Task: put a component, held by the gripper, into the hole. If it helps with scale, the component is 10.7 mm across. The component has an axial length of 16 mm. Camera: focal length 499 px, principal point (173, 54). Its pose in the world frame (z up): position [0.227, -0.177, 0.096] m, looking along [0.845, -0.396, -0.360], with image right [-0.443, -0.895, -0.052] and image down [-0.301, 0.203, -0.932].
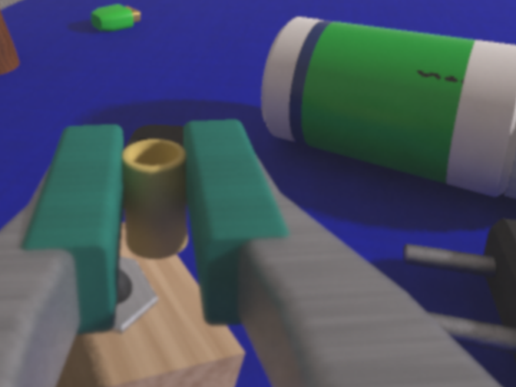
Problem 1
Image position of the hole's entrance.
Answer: (101, 283)
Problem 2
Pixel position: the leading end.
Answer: (156, 238)
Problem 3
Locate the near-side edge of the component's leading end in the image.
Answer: (153, 259)
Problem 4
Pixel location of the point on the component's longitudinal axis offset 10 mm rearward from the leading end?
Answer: (154, 187)
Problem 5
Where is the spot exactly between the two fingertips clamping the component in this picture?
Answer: (153, 156)
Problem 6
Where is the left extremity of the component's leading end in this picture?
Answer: (126, 237)
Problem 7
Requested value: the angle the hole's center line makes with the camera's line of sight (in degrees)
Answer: 51.7 degrees
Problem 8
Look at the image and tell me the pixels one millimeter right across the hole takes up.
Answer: 5.7
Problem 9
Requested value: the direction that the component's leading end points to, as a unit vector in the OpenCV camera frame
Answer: [0.02, 0.96, 0.29]
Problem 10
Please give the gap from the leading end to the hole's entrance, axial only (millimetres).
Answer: 10.3 mm
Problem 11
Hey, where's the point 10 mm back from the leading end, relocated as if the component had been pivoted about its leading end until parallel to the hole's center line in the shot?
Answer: (169, 187)
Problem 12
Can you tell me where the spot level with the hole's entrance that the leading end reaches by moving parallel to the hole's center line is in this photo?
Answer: (144, 289)
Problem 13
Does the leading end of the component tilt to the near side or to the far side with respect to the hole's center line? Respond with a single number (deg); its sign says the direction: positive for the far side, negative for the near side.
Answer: 4.4
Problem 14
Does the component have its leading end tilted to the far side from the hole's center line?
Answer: yes
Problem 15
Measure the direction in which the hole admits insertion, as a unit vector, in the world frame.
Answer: [0.00, 0.31, -0.95]
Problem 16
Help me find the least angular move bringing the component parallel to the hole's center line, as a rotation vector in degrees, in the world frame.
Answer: [14, -3, -1]
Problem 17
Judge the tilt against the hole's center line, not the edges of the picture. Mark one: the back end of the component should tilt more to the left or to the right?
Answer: right
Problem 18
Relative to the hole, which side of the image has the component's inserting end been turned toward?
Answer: Right
